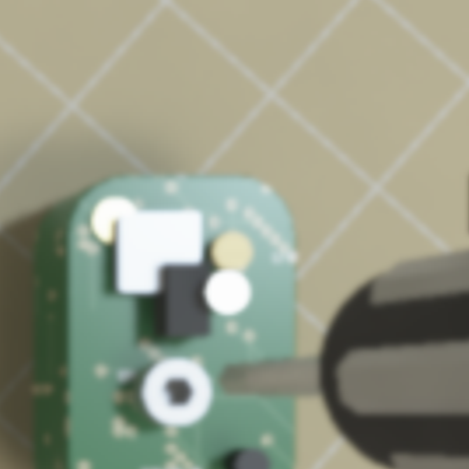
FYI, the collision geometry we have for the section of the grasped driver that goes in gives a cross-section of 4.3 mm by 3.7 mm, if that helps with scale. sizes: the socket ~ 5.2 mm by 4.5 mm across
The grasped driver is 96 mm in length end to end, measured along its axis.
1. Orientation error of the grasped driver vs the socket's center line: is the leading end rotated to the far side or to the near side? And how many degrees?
0°
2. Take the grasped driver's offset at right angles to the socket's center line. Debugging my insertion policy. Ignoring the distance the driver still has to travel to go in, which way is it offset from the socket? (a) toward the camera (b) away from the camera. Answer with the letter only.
a
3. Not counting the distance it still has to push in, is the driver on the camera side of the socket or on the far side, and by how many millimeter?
On the camera side, 5.3 mm.
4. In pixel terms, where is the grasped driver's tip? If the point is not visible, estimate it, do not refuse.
(234, 380)
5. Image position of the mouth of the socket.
(177, 392)
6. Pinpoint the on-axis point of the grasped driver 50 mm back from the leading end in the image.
(430, 370)
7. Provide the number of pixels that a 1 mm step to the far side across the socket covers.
7.3
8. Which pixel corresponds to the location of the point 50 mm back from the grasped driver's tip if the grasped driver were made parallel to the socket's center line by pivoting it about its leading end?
(429, 370)
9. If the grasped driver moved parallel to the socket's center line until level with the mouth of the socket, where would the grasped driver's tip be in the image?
(138, 384)
